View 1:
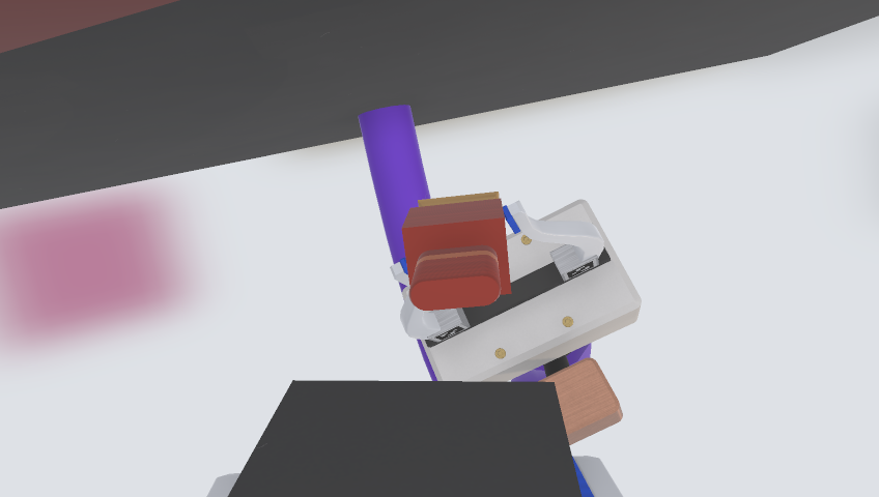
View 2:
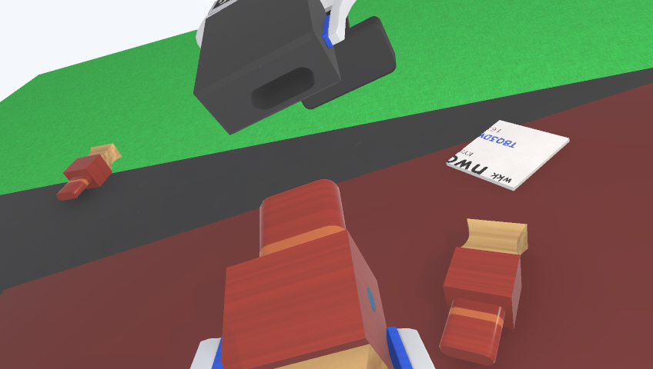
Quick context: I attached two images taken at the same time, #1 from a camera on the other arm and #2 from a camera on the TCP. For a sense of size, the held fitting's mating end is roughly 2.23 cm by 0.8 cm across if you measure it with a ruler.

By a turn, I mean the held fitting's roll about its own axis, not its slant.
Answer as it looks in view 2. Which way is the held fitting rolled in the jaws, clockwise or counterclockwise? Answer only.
Counterclockwise

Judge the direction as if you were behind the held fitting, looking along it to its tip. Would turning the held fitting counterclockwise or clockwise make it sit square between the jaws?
Clockwise

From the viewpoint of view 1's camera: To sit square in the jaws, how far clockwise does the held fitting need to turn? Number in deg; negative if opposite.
-22

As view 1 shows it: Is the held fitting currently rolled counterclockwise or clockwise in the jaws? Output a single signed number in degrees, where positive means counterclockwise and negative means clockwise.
-22
